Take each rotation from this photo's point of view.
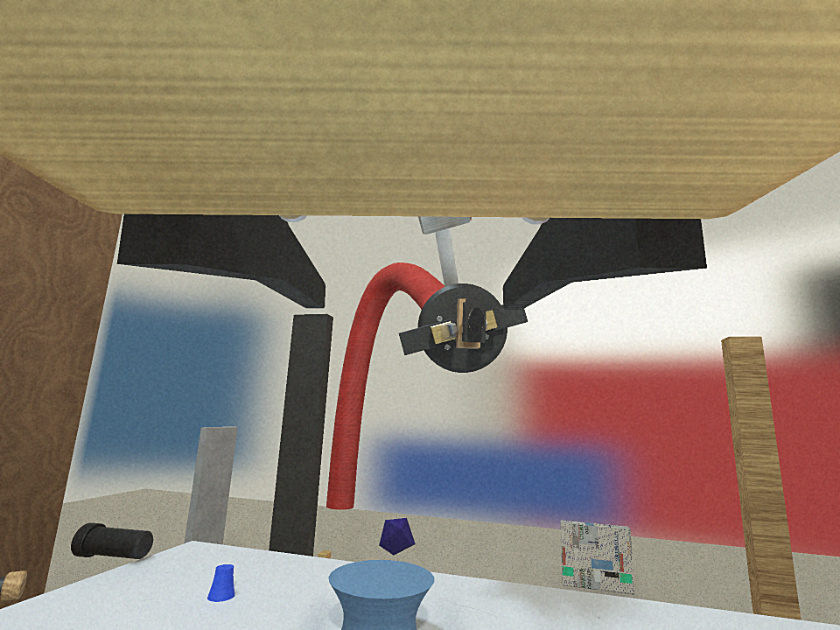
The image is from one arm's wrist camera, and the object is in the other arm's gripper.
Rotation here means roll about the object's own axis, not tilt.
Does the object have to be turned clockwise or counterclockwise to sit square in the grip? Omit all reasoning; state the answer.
Counterclockwise

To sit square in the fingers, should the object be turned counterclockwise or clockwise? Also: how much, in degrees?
17 degrees counterclockwise
